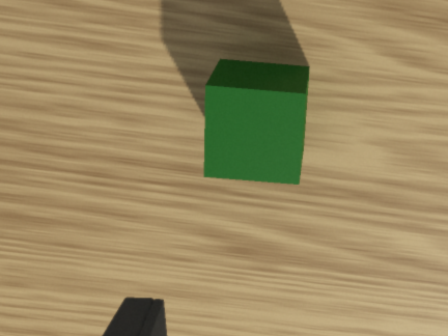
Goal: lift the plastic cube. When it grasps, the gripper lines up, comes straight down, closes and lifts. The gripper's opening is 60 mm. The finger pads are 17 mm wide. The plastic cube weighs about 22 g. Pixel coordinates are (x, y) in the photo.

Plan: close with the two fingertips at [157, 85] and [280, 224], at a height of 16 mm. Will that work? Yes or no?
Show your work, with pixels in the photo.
Way in: clear.
The fingers overlap it by 14 mm from their tips.
They meet a corner or a slope.
That's too steep for friction to hold.
Answer: No
